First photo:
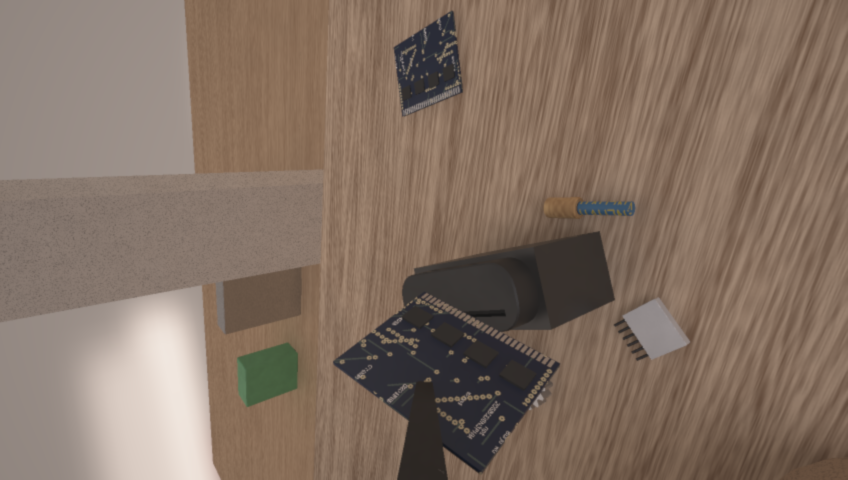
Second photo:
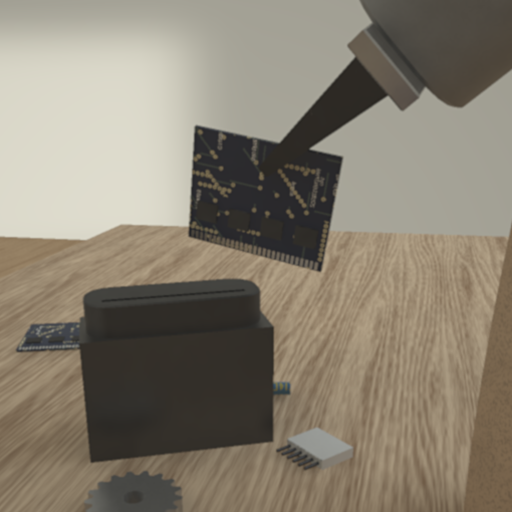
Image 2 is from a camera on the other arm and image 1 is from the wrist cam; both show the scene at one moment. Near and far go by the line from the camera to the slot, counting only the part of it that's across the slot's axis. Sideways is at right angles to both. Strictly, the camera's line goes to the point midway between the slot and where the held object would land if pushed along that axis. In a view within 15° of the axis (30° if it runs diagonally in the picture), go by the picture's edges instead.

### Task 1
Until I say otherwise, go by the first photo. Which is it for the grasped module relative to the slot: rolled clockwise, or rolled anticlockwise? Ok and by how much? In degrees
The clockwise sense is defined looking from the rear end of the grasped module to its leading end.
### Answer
33° clockwise

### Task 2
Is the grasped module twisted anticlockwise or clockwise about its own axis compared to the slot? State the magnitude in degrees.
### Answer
33° clockwise

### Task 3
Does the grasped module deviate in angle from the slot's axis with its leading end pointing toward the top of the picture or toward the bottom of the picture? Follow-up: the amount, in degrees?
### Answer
17° up

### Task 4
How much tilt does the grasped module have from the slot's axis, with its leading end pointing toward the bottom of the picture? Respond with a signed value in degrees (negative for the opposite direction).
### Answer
-17

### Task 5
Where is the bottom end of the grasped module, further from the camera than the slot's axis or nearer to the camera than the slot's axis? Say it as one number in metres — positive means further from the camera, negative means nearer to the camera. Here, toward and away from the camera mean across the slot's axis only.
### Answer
-0.0322

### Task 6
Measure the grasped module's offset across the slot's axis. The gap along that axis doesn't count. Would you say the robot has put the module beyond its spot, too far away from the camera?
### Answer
No
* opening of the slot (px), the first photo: [454, 314]
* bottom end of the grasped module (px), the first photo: [485, 325]
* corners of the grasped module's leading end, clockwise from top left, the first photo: [426, 292], [558, 361], [557, 365], [426, 295]
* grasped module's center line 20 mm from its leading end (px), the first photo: [453, 356]
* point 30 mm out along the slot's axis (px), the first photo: [402, 332]
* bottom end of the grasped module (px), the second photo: [253, 253]
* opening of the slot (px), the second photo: [174, 295]
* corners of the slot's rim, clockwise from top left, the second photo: [101, 300], [244, 289], [245, 290], [101, 302]
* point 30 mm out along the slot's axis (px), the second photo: [171, 223]
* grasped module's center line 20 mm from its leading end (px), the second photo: [258, 209]
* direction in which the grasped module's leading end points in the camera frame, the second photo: [-0.07, 0.82, 0.57]
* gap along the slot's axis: 0.0157 m
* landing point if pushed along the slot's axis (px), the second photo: [253, 290]
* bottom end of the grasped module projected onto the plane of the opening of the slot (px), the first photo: [512, 314]
